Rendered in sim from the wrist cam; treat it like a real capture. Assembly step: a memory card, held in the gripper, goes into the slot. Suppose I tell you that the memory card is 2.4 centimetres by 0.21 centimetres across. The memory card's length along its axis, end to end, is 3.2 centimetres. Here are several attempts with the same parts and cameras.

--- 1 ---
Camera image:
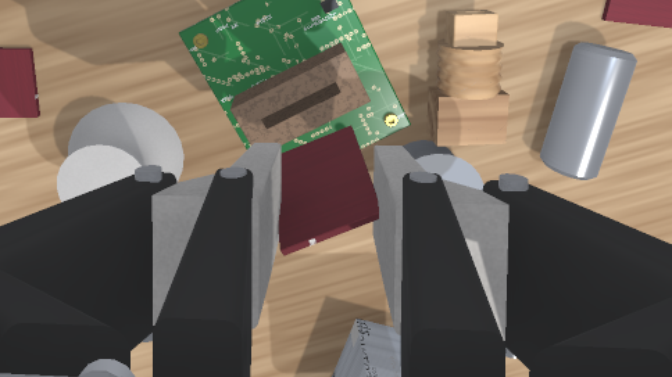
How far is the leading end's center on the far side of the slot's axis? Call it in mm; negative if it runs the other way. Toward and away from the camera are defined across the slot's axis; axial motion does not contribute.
6.5
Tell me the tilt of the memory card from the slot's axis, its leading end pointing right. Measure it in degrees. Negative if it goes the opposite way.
-3
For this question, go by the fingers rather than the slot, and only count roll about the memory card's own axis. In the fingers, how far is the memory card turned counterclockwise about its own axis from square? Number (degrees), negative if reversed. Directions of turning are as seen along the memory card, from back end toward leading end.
21
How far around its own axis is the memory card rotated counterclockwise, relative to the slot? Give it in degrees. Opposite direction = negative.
-4
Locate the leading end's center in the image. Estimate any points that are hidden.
(312, 143)

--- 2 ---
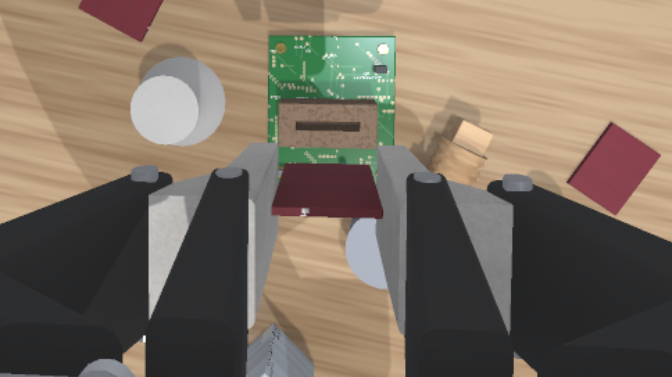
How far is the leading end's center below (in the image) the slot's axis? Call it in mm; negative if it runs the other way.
0.0
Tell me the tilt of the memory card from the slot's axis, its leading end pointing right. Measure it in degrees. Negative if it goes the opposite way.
0
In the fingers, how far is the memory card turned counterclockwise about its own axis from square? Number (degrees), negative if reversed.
0
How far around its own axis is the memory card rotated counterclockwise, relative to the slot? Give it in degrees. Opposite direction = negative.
0
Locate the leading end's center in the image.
(327, 167)

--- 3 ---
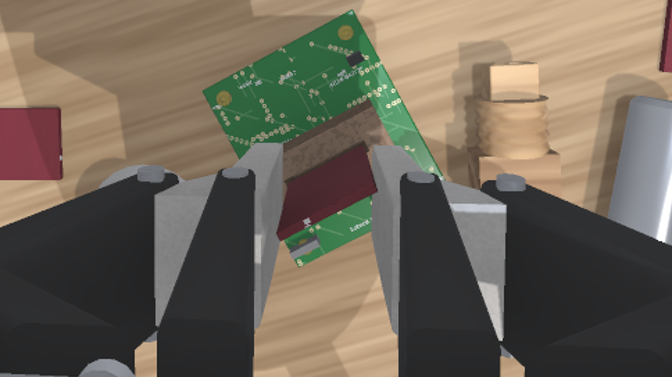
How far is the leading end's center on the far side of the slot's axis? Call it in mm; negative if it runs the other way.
0.2
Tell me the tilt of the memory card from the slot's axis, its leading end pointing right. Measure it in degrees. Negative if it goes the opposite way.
0
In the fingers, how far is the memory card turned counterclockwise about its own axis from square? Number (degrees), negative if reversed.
29
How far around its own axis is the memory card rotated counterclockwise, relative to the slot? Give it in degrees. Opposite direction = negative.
0
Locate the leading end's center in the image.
(327, 166)

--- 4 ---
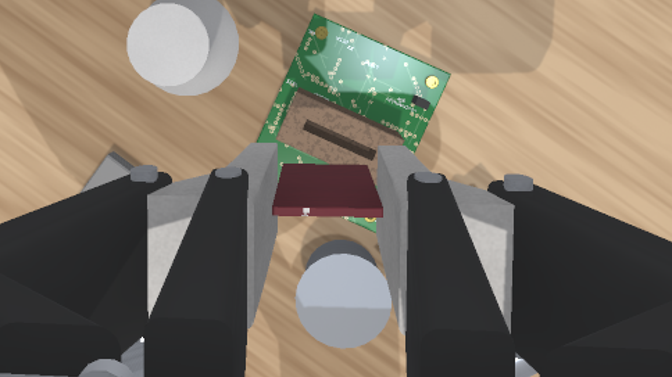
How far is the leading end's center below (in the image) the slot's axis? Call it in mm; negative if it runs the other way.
2.4
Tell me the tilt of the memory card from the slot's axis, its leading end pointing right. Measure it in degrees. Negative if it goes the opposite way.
-1
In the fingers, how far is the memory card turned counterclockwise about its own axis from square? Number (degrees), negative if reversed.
0
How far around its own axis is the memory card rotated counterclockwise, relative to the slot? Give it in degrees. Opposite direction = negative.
24
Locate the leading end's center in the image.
(324, 167)

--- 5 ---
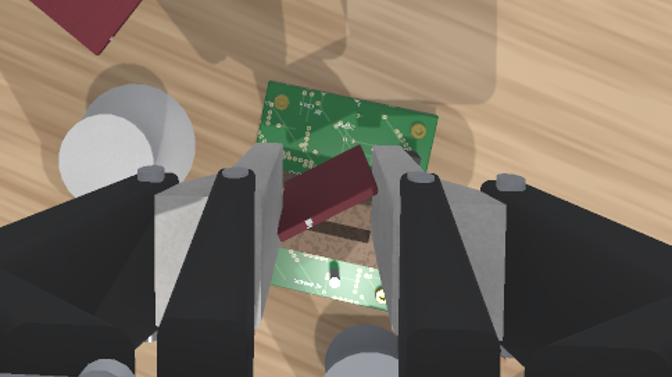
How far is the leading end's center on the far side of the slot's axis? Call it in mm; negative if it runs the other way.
-18.1
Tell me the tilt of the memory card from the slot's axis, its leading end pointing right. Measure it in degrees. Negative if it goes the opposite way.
-2
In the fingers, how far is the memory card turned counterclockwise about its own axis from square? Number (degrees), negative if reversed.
28
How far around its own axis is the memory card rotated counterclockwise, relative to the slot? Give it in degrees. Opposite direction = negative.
39
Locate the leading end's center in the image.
(323, 166)

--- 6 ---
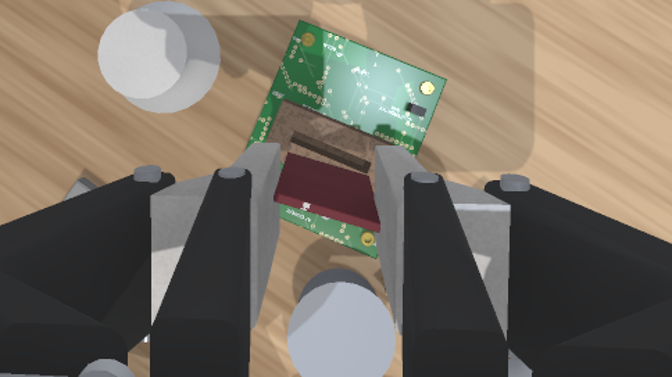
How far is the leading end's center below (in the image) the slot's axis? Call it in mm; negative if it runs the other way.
2.5
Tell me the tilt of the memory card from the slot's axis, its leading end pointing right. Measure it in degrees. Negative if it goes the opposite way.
1
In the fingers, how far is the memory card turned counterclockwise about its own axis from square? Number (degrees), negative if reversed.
-15
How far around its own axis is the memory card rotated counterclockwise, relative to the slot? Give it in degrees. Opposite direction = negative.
6
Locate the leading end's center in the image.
(327, 167)

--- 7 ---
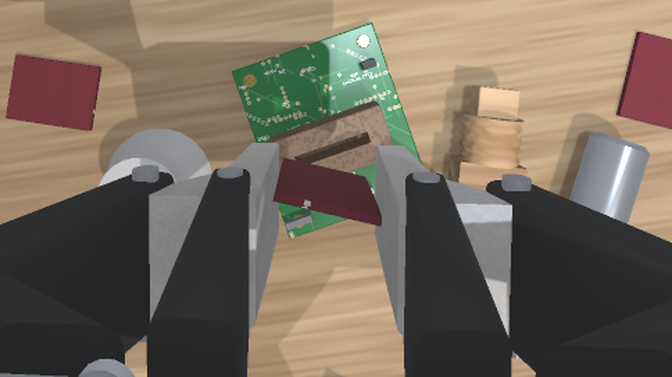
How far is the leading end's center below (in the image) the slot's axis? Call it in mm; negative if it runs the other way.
1.1
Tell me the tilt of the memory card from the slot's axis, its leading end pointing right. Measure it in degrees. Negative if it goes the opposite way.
0
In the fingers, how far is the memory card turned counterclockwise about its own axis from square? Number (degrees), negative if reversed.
-12
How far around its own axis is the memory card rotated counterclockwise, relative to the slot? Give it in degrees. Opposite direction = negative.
-32
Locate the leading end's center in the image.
(323, 170)

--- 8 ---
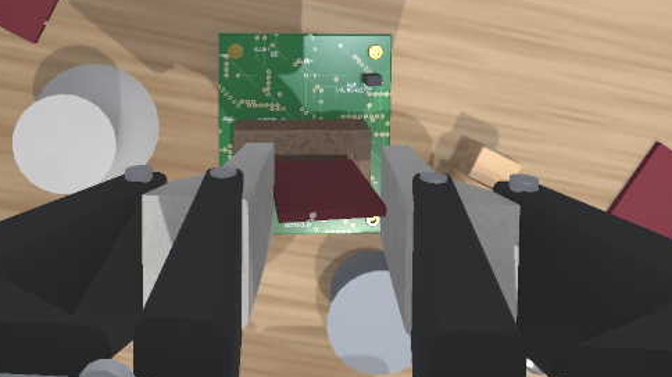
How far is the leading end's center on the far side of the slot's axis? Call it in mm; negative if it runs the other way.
0.7
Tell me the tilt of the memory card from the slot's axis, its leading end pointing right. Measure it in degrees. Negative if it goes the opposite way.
-6
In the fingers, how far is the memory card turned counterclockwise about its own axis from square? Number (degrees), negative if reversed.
0
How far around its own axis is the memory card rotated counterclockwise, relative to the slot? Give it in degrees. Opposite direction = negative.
0
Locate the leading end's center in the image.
(310, 163)
